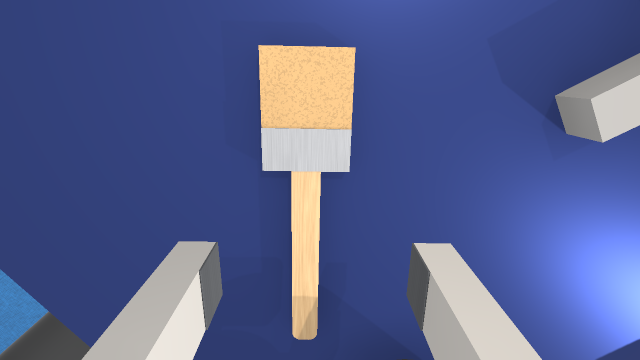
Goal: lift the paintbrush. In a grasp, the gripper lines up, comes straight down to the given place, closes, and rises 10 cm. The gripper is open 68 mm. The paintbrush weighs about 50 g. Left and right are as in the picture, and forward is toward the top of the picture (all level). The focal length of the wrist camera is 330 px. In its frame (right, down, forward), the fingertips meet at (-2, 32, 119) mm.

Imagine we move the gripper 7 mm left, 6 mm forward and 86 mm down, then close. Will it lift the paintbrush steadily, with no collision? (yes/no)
no
